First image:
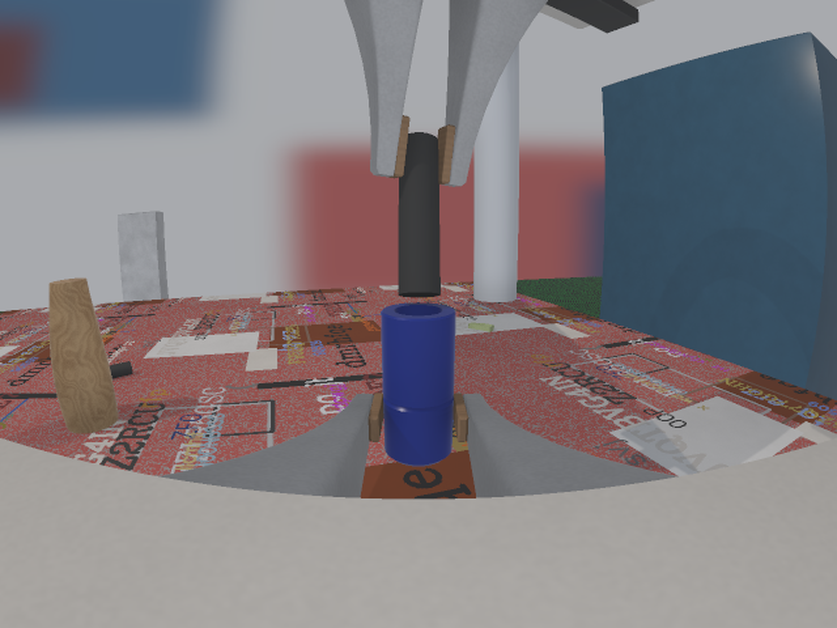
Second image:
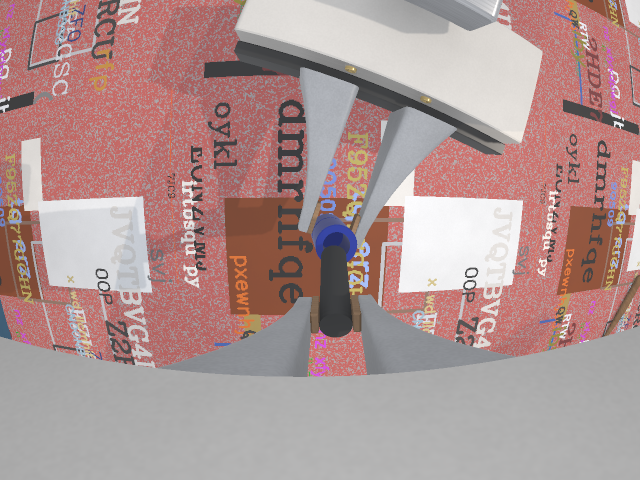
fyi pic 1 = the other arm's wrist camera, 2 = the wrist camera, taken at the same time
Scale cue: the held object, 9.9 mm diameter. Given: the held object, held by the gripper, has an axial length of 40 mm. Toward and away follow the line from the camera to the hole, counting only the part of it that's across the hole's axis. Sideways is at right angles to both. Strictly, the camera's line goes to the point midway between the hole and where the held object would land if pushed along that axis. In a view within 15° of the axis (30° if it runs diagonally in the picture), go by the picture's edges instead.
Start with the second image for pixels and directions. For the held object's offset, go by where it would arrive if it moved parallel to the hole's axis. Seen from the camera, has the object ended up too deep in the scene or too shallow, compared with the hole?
Too deep

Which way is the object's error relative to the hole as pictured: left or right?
Left

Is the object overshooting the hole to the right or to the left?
left

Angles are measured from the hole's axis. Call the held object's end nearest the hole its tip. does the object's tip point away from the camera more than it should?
no

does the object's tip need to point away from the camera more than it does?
yes

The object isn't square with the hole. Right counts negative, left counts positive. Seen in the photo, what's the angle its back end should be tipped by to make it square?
-13°
